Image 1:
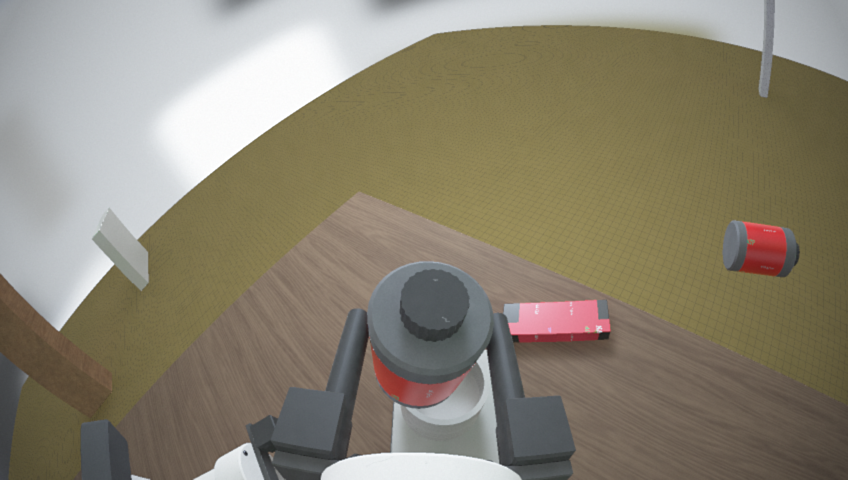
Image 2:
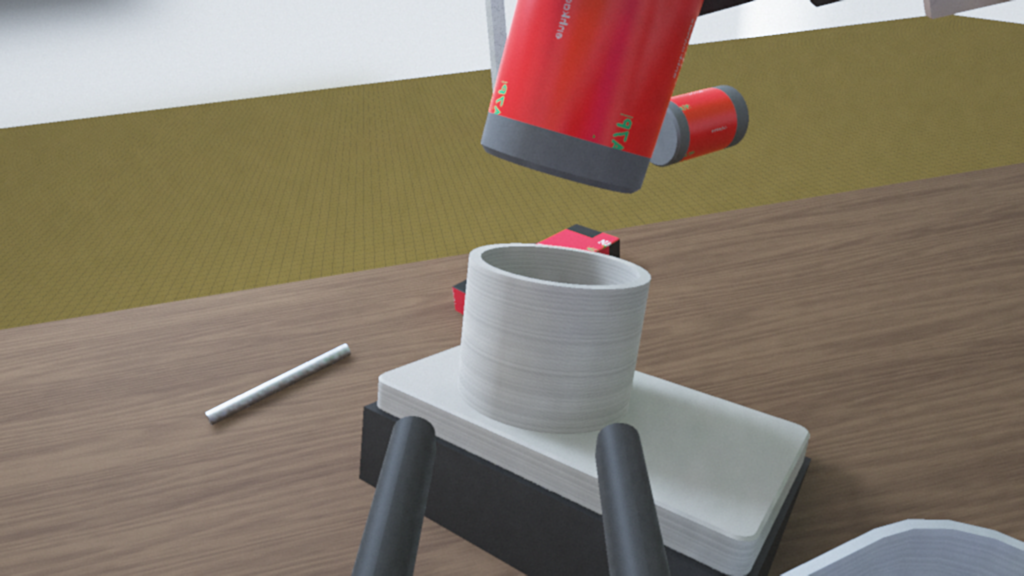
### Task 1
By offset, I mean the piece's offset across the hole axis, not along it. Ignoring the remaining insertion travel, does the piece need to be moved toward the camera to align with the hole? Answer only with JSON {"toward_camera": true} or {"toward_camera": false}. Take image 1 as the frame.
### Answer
{"toward_camera": false}

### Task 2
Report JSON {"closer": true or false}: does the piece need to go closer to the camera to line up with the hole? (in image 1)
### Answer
{"closer": false}

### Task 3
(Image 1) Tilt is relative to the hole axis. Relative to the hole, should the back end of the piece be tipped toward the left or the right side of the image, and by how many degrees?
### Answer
Toward the left side, 5 degrees

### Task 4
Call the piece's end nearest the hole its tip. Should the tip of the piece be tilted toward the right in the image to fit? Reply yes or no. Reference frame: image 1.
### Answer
yes

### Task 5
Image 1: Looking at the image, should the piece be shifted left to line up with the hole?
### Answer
No

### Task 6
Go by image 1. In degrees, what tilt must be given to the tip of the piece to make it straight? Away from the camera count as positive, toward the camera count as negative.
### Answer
-8°

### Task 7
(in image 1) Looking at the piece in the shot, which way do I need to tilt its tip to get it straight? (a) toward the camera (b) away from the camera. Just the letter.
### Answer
a

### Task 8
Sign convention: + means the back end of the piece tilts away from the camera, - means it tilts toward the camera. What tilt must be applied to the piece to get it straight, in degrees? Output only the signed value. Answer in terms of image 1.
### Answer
+8
